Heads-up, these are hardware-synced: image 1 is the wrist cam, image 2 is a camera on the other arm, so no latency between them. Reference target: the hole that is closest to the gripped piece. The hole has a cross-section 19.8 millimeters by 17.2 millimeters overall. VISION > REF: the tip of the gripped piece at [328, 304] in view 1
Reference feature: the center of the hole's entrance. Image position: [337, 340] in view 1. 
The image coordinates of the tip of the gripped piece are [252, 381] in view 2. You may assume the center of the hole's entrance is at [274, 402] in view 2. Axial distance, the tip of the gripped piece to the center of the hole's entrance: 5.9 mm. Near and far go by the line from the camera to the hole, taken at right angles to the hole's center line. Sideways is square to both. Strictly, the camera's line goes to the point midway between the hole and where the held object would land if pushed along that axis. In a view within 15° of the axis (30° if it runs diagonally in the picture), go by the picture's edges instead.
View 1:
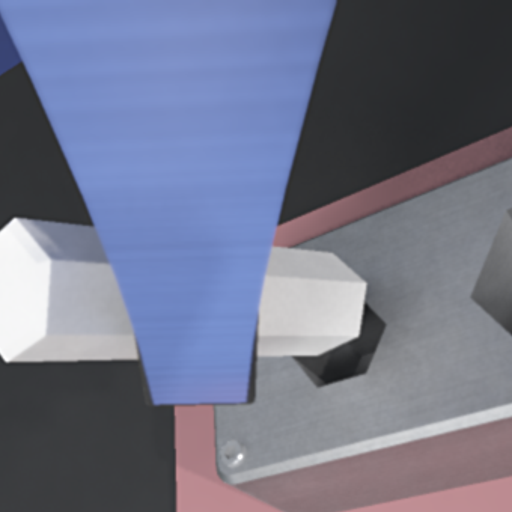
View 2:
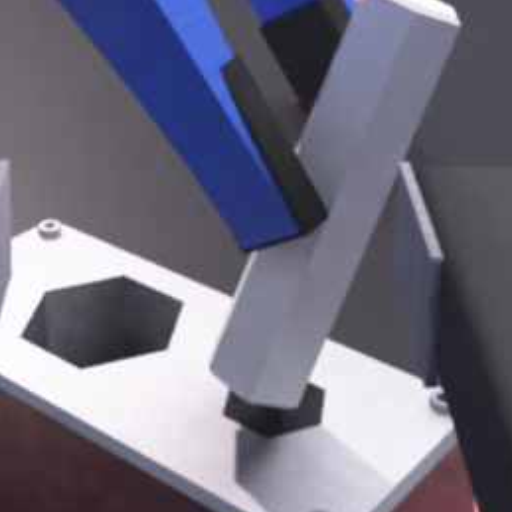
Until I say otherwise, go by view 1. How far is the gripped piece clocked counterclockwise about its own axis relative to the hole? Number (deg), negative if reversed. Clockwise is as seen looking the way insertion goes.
2

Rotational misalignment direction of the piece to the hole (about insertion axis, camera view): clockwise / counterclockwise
counterclockwise

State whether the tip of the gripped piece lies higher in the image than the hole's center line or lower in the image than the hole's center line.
Higher

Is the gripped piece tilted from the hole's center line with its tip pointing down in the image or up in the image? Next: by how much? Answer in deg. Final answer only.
22° up
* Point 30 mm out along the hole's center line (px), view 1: [257, 270]
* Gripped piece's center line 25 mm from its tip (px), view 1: [241, 301]
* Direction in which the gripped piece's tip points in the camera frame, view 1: [0.74, -0.09, 0.67]
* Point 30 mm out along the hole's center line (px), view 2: [274, 246]
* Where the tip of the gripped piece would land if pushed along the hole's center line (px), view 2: [252, 411]
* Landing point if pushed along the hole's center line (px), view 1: [342, 317]
